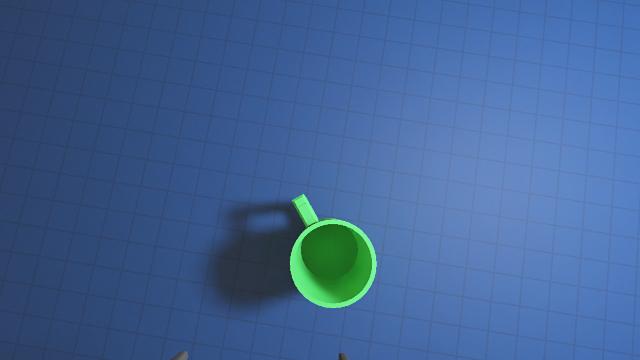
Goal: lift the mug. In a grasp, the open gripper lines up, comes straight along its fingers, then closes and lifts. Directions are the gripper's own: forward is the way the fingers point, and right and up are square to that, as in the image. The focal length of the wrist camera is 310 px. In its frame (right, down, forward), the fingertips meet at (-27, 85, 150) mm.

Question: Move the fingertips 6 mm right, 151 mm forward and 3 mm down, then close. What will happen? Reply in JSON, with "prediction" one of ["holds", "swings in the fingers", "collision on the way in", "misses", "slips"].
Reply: {"prediction": "holds"}
